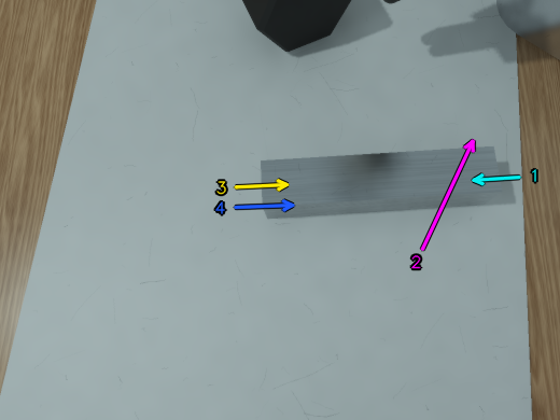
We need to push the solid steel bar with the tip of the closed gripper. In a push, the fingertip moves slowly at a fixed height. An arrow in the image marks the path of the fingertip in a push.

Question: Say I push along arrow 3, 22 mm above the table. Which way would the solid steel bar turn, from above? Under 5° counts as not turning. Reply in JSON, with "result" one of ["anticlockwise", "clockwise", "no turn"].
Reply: {"result": "no turn"}
